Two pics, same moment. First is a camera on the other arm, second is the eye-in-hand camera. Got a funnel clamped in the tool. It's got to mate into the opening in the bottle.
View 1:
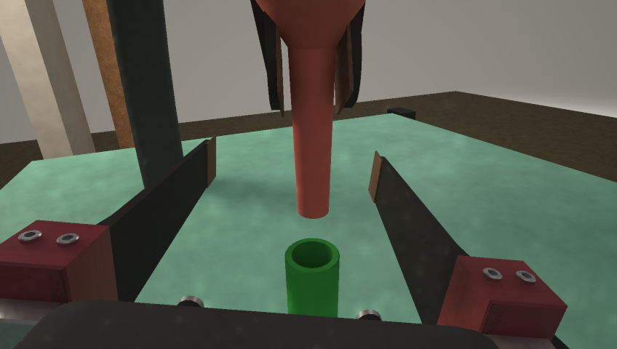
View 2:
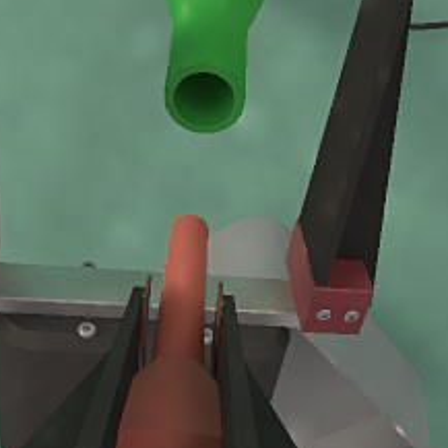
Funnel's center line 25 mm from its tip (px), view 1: (312, 129)
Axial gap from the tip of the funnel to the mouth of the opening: 30.2 mm
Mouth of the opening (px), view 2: (204, 99)
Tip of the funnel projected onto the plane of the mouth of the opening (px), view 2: (196, 154)

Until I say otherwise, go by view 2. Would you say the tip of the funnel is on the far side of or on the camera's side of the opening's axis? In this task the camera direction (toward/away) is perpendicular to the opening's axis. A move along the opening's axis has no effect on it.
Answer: Far side

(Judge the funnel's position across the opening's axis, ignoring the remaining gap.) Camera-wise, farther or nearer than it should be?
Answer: Farther
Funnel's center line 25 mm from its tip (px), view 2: (183, 301)
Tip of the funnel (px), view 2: (189, 228)
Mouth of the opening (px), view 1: (312, 253)
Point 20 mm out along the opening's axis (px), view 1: (311, 209)
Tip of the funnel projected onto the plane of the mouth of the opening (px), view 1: (314, 287)
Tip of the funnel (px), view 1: (313, 210)
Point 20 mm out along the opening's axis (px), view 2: (200, 147)

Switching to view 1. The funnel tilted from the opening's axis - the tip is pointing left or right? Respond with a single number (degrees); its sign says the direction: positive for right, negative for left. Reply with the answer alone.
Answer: 0
